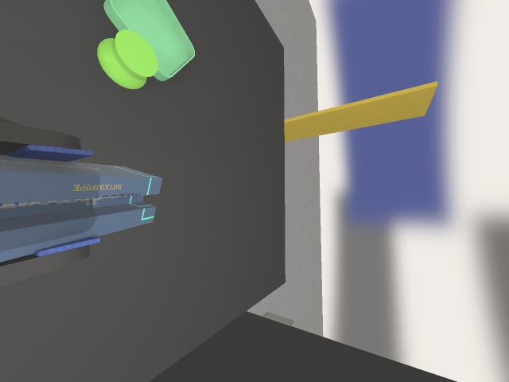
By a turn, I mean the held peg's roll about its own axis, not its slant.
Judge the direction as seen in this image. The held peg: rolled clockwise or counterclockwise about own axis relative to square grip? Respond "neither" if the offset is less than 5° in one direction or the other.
clockwise
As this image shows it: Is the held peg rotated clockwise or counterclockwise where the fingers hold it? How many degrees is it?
clockwise, 19.3°
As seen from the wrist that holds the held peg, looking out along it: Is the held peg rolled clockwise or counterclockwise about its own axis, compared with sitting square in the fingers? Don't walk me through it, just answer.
clockwise
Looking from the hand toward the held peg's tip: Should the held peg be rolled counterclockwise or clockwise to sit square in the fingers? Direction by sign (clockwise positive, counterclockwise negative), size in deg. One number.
-19.3
